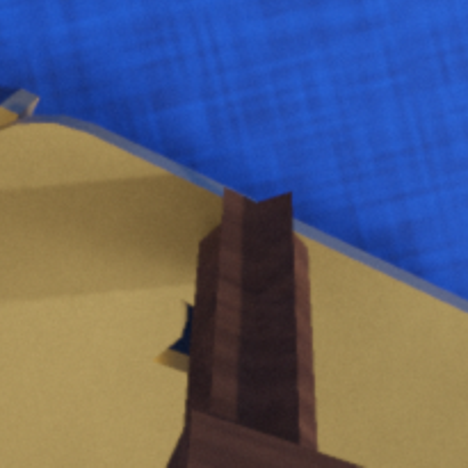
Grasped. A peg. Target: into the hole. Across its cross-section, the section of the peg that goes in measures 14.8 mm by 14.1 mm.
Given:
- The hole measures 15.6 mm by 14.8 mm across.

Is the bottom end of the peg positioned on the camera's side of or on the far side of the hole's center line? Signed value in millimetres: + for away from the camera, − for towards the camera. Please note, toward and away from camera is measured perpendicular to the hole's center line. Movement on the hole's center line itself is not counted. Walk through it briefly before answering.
Tip at (254, 229), hole at (210, 350)
Gap along the axis ≈ 2.4 mm
Pushed straight in, it lands at (255, 224)
Its miss has a component of 132.8 px towards the camera
Scale that way ≈ 7.2 px/mm
Offset = 132.8 / 7.2 = 18.4 mm
Answer: -18.4
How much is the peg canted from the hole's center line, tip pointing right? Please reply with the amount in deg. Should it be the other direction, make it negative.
-6
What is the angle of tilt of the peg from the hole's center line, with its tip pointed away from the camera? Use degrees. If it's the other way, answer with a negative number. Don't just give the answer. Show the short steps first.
Tip at (254, 229)
30 mm back along its center line: (252, 373)
If it were straight, that would be at (240, 302)
The difference has a component of 70.6 px away from the camera
At about 8.66 px/mm, that's 70.6 / 8.66 = 8.2 mm
Its rear end leans asin(8.2 / 30) = 16° that way, so its tip points towards the camera
Answer: -16
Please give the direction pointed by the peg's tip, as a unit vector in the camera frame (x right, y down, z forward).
[0.00, -0.33, 0.94]
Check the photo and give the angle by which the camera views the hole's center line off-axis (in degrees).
21°
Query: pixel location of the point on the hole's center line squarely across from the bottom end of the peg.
(209, 356)
